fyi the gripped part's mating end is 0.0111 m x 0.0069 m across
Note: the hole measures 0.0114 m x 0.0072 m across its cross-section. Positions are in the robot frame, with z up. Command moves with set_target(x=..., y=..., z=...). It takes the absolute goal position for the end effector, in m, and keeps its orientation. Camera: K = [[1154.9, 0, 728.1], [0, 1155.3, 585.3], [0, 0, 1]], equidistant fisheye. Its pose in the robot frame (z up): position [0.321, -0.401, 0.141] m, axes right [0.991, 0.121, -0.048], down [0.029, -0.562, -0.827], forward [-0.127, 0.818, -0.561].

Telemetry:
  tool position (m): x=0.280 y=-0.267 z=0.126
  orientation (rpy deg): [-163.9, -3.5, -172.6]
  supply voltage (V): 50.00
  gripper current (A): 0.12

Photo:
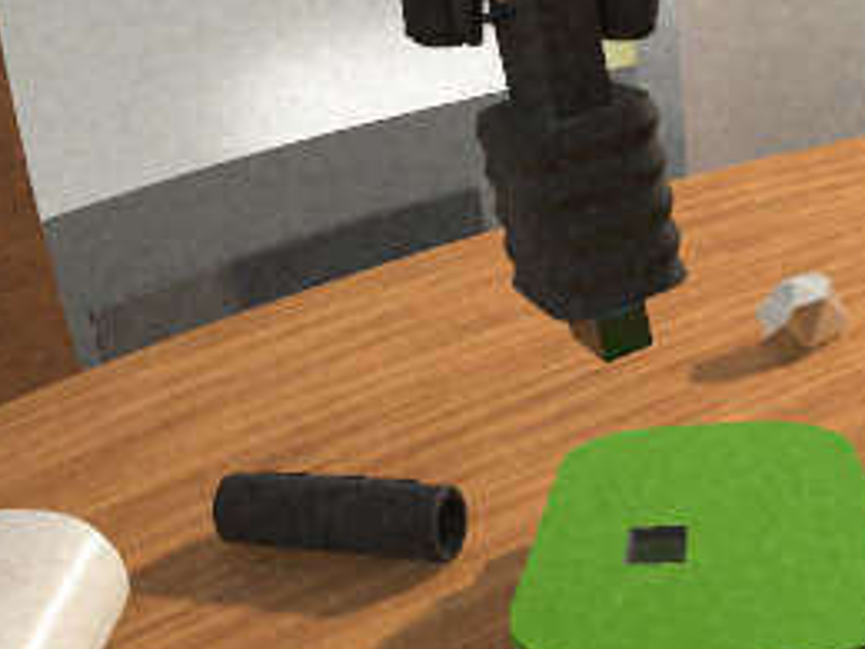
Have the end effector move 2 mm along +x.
set_target(x=0.282, y=-0.267, z=0.126)
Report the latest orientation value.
[-163.9, -3.5, -172.6]
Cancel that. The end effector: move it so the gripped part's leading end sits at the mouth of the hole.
set_target(x=0.285, y=-0.272, z=0.098)
